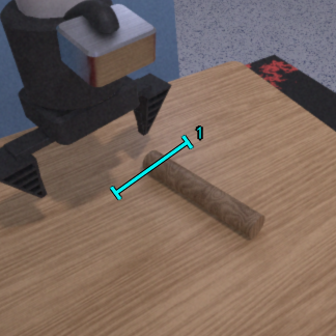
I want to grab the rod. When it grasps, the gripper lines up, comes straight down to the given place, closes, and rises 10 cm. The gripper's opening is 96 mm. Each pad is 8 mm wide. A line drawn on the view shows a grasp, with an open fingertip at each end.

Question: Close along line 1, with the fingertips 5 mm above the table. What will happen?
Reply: It's held firmly, and lifts cleanly.
